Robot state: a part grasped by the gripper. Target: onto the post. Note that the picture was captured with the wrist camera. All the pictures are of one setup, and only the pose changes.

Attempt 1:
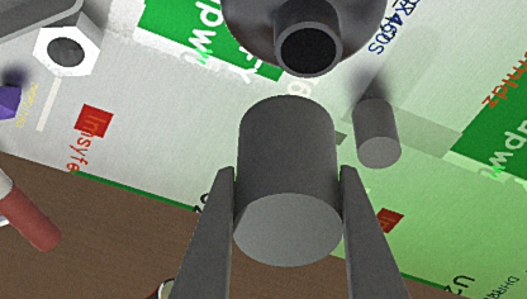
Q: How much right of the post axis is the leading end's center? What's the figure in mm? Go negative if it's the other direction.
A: -6.3
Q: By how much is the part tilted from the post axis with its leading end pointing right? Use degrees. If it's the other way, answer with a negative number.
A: +1
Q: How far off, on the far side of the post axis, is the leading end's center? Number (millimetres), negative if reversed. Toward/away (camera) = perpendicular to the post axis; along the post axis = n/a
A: +0.3
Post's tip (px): (308,51)
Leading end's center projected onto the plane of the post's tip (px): (283,54)

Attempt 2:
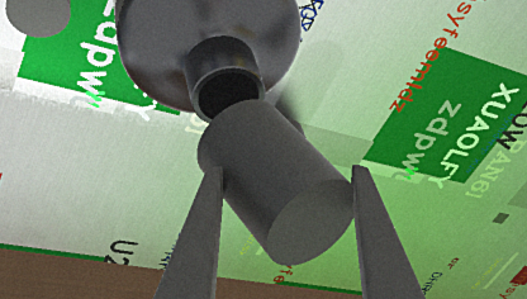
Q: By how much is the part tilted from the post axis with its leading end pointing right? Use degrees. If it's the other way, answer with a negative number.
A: -19
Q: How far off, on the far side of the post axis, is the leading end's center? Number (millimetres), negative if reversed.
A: +2.1
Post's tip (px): (228,97)
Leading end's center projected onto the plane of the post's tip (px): (229,104)

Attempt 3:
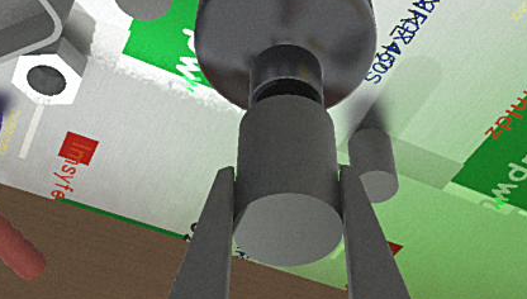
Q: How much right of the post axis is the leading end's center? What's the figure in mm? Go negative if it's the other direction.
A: 0.0
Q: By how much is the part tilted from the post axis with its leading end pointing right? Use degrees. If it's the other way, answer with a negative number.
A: 0
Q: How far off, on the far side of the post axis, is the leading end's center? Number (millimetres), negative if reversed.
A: 0.0
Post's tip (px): (286,107)
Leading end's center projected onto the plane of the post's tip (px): (286,107)

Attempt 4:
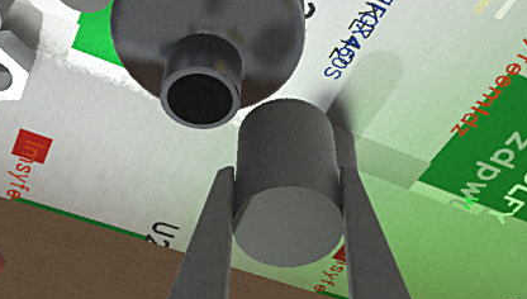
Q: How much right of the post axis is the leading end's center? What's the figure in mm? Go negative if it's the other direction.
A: +19.2
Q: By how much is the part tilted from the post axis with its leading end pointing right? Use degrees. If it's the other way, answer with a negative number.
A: 0
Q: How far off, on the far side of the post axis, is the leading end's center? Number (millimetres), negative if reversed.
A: +7.2
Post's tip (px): (200,100)
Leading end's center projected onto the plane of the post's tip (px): (285,130)

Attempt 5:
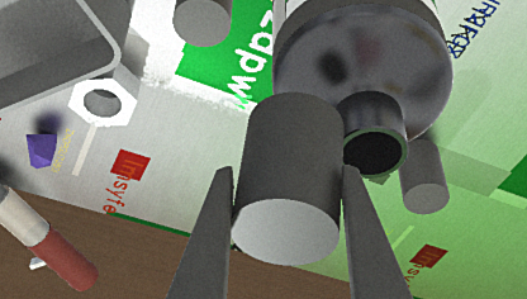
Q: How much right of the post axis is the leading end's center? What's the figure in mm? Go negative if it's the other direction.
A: -16.7
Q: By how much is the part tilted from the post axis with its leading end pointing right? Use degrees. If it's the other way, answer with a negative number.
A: +6
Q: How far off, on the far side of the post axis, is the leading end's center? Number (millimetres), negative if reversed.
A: -13.4
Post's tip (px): (372,153)
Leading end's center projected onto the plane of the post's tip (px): (295,117)

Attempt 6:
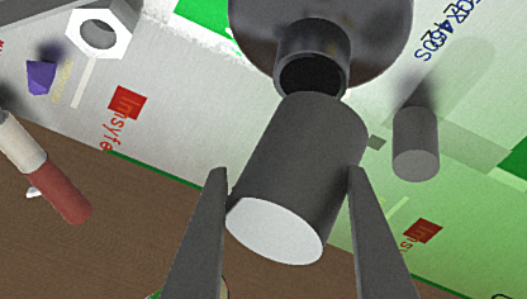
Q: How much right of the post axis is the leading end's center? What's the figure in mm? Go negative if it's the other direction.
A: +4.0
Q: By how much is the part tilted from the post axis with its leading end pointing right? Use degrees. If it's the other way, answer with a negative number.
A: +15
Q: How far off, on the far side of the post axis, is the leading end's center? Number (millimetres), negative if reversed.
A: +2.2
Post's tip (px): (310,81)
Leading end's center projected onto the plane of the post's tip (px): (326,91)

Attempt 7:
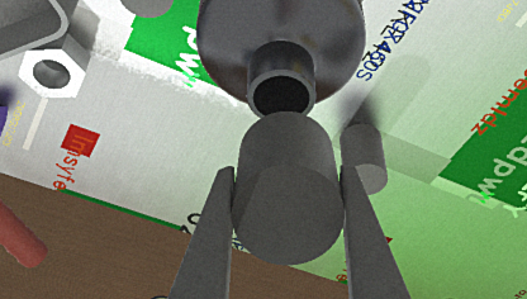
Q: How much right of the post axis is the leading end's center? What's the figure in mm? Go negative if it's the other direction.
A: +1.1
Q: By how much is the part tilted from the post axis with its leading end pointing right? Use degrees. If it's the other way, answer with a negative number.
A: 0
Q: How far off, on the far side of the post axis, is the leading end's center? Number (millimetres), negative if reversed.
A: -1.7
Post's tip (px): (281,98)
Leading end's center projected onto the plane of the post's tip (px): (285,93)

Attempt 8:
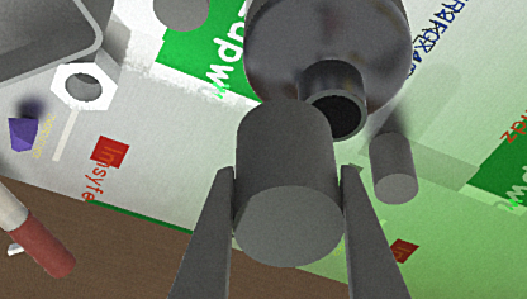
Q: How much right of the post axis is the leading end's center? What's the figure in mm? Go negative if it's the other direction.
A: -11.8
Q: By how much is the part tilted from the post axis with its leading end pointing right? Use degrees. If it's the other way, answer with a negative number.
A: -2
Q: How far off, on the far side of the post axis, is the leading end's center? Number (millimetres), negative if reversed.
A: -9.8
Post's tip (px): (333,117)
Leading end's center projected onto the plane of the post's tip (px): (283,88)
